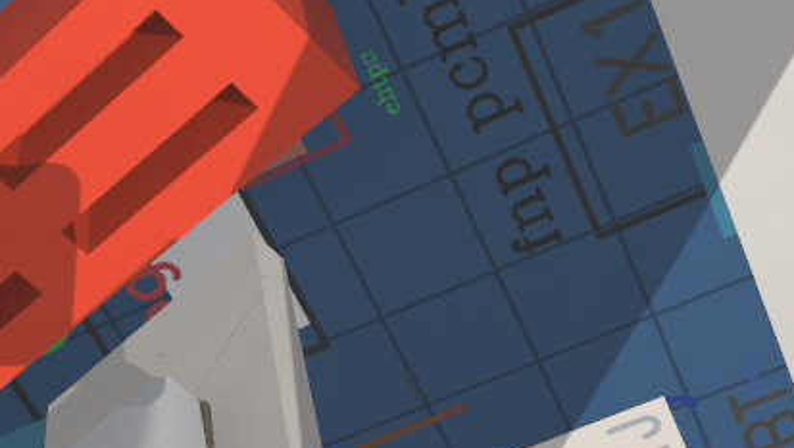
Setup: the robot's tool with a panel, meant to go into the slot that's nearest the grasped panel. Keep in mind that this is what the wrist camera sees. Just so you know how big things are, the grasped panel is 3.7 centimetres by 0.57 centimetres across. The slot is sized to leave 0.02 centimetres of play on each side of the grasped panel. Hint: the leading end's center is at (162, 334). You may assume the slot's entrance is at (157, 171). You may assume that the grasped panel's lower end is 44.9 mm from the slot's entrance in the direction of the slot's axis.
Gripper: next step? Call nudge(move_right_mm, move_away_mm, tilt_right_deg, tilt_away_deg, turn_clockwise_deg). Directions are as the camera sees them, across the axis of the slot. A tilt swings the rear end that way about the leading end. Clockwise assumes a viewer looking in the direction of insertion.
nudge(0.0, 0.0, 0, 1, 1)

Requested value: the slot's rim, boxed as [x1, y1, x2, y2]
[60, 82, 258, 255]

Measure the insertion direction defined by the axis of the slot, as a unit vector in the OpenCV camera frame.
[0.01, -0.45, 0.89]

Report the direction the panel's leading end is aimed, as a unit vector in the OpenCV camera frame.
[0.00, -0.44, 0.90]

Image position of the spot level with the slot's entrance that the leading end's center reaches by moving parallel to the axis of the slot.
(157, 171)

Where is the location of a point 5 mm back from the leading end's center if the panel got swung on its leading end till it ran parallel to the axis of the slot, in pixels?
(163, 356)
